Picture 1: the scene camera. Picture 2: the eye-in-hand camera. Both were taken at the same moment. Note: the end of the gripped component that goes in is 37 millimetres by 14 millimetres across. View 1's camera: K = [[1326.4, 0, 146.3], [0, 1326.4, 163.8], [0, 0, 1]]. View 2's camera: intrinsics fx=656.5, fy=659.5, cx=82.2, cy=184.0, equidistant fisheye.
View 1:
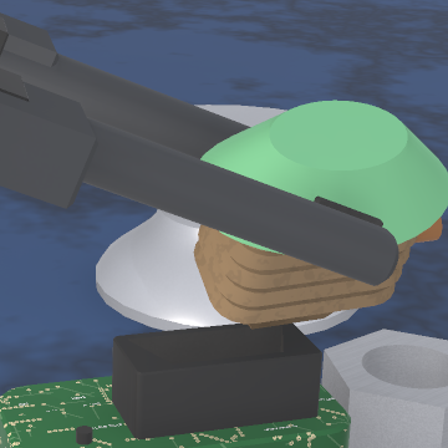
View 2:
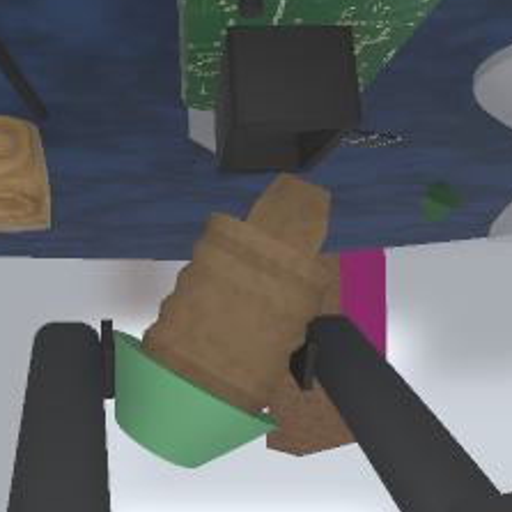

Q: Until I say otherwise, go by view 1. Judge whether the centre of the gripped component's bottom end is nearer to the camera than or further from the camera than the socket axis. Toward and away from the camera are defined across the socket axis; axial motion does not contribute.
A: Further

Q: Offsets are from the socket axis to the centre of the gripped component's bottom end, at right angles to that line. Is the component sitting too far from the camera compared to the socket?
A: Yes

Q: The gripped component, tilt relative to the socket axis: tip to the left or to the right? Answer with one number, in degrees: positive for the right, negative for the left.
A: -9

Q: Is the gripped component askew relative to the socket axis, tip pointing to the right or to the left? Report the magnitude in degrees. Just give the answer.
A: Left, 9 degrees

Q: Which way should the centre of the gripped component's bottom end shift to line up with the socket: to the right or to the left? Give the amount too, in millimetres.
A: Left, 14.2 mm

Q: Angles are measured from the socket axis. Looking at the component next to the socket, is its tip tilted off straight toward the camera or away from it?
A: Its tip is tilted off away from the camera.

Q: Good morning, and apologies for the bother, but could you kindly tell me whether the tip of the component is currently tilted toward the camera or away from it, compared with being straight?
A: Away
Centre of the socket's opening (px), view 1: [217, 344]
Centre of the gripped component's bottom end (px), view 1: [281, 306]
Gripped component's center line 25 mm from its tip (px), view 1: [304, 238]
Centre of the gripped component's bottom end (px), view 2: [295, 192]
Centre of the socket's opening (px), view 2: [278, 153]
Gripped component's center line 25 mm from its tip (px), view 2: [239, 300]
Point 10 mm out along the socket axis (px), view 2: [281, 208]
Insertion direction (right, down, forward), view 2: [0.00, -0.99, 0.16]
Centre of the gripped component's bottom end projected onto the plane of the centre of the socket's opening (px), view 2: [294, 170]
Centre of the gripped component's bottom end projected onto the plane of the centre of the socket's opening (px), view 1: [280, 325]

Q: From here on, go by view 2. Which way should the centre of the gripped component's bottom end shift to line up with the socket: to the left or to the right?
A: Left

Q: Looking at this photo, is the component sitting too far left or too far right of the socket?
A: It's sitting too far right.
